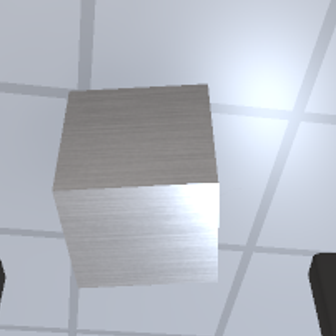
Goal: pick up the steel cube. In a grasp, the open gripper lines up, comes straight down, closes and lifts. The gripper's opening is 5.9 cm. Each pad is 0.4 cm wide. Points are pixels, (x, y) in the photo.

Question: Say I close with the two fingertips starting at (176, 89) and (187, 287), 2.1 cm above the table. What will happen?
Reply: It's held firmly, and lifts cleanly.
